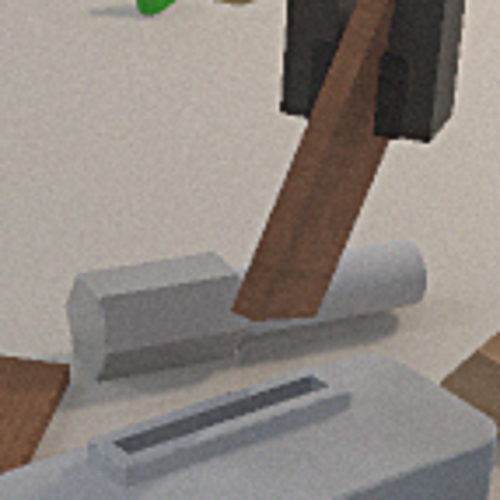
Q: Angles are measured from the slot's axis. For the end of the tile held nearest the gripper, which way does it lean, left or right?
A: right

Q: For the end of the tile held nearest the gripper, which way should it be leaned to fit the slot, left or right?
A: left

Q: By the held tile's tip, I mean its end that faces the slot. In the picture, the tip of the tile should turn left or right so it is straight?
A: right

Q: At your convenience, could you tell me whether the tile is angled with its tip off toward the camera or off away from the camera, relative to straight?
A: Toward

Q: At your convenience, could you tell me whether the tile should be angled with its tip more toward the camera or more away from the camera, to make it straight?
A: Away

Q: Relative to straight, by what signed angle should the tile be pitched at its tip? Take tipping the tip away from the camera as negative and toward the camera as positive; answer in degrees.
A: -20°

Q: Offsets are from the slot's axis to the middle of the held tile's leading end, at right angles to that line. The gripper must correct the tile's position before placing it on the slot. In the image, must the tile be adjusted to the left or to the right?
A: To the left

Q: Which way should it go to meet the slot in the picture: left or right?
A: Left
